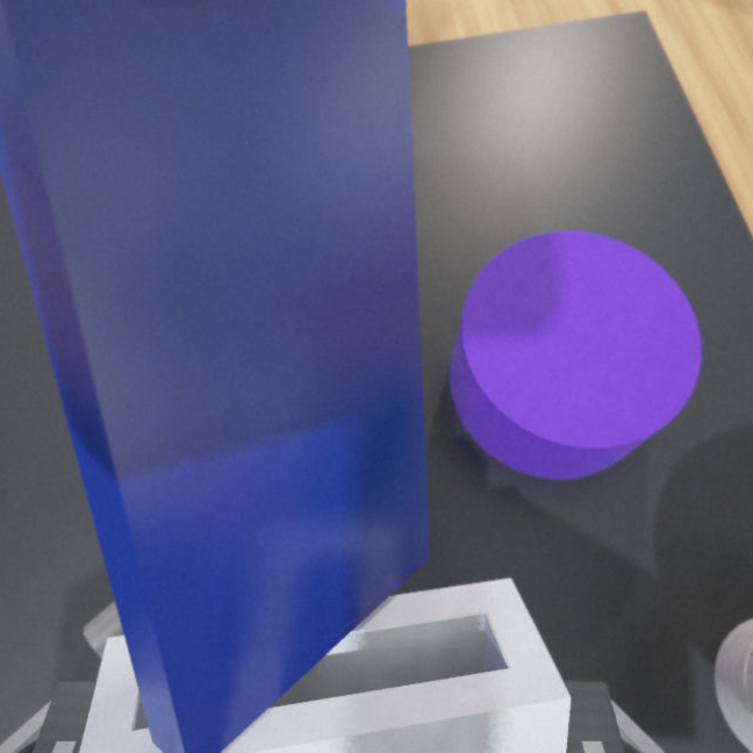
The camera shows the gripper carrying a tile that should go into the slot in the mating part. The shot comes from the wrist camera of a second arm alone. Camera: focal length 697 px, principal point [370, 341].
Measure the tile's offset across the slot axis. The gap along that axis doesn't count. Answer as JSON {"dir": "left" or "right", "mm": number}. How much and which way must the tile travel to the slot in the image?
{"dir": "right", "mm": 1}
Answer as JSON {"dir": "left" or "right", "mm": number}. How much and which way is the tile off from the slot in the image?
{"dir": "left", "mm": 1}
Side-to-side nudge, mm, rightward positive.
1 mm
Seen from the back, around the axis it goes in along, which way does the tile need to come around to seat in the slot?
Clockwise
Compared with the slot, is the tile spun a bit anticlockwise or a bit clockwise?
anticlockwise
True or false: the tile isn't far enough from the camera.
False
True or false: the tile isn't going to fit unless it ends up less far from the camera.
True
